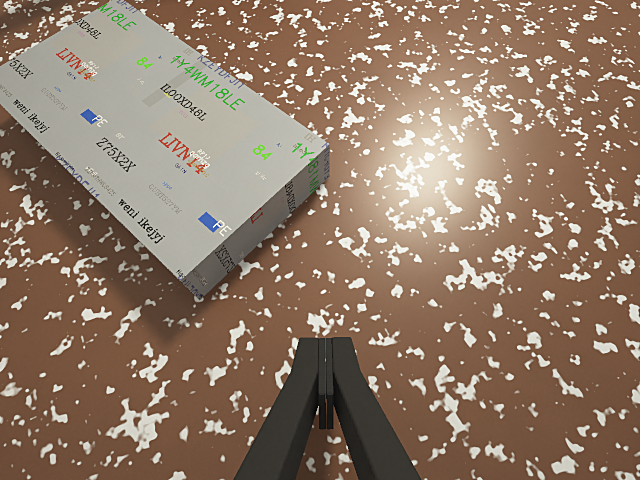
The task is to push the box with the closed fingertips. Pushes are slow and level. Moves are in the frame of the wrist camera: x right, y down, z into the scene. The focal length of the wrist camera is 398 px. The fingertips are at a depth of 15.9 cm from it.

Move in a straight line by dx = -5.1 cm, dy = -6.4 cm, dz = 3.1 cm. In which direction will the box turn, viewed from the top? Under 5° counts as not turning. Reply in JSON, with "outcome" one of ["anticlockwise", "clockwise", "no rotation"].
{"outcome": "no rotation"}

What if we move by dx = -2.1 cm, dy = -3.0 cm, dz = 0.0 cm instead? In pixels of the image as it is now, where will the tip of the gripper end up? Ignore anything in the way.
[273, 278]

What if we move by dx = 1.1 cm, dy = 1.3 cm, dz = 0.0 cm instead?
[353, 385]

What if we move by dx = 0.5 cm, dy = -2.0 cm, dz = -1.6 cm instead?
[340, 310]

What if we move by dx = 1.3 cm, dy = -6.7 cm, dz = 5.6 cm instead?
[348, 200]

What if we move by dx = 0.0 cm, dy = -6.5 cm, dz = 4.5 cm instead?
[324, 203]

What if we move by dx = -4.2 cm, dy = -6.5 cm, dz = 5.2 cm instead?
[245, 202]
